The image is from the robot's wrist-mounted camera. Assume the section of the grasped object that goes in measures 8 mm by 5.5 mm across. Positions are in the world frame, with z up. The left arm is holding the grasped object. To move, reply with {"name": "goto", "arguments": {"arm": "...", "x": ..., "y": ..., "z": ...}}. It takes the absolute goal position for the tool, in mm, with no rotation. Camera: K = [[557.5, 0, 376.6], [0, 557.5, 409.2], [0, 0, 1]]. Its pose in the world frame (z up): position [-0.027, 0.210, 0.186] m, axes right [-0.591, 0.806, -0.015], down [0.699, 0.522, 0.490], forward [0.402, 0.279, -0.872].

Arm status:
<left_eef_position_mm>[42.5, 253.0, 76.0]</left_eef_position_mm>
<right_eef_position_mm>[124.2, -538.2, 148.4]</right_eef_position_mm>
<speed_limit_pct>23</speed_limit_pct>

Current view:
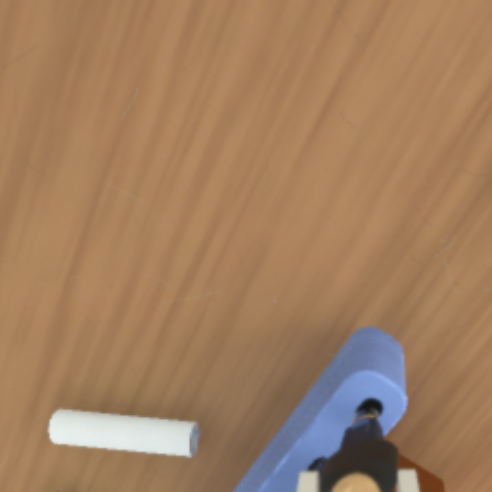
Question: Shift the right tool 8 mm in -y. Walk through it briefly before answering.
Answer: Now at [124.2, -538.2, 148.4]
Move by [0.0, -8.0, 0.0]
x: 124.2 + 0.0 = 124.2
y: -538.2 - 8.0 = -546.2
z: 148.4 + 0.0 = 148.4
=> {"name": "goto", "arguments": {"arm": "right", "x": 124.2, "y": -546.2, "z": 148.4}}
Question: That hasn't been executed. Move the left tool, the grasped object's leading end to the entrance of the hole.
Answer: {"name": "goto", "arguments": {"arm": "left", "x": 40.8, "y": 253.0, "z": 74.7}}
